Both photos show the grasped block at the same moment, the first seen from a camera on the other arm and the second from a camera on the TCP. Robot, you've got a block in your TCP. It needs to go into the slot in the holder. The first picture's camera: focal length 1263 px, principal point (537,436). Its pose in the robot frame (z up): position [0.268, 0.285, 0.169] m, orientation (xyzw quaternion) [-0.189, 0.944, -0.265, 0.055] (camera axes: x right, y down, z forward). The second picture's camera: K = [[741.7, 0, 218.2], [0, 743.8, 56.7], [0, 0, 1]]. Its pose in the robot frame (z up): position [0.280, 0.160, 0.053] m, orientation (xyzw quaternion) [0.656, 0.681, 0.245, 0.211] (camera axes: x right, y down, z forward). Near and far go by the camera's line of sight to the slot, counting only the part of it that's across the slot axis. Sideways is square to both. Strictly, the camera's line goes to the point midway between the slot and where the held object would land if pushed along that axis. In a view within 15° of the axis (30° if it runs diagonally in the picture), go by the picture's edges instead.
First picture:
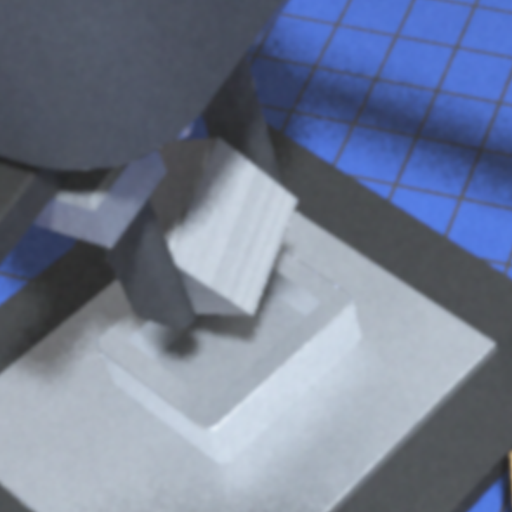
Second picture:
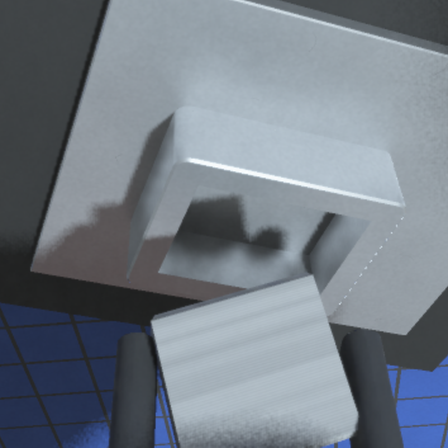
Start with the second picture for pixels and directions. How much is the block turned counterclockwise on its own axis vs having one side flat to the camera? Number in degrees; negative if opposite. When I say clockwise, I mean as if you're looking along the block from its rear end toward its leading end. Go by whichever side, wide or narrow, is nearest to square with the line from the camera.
-8
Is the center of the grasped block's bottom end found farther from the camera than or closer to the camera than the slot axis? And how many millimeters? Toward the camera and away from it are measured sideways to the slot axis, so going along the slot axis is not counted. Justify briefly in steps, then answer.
The second picture: leading end at (226,300), slot at (262,247)
The first picture: leading end at (246,258), slot at (225,320)
Let g be the gap along the axis, d the offset away from the second picture's camera, and s the offset to the right in the second picture
s ≈ -6.2 mm
In the second picture it looks 7.2 mm out along the axis: 0.79 g + 0.61 d + 0.02 s = 7.2
In the first picture it looks 7.4 mm across the axis (right is positive): -0.78 d - 0.63 s = 7.4
Solving: g = 12.7 mm, d = -4.5 mm
So: Closer, 4.5 mm
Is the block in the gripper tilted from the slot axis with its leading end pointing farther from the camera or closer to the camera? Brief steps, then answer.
If it were straight, the block would be seen about 56° from end-on
It's seen about 85° from end-on
Its rear end leans 85 - 56 = 29° farther from the camera, so its leading end points closer to the camera
So: Closer
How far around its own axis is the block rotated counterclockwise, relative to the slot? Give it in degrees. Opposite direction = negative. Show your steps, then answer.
Across its leading end, its midline runs from (154,321) to (296,280)
Matched to the slot, that would run from (157,317) to (288,285)
So it's rolled about 18° counterclockwise
So: 18
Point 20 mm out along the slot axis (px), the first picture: (201,253)
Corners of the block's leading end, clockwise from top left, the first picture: (239,207), (296,205), (254,313), (197,311)
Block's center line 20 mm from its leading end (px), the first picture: (166,201)
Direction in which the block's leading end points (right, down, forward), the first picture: [0.51, 0.38, 0.77]
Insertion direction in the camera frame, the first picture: [0.00, 0.52, 0.85]
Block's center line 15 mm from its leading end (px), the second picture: (255,407)
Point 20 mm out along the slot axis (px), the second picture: (273,359)
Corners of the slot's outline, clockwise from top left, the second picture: (198,185), (371,221), (316,300), (157,272)
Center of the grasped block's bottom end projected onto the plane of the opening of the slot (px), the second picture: (223,232)
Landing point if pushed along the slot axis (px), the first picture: (259,300)
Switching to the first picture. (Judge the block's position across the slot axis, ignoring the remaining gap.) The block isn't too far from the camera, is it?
Yes, it is.
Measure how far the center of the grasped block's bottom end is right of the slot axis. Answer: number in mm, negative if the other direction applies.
7.3
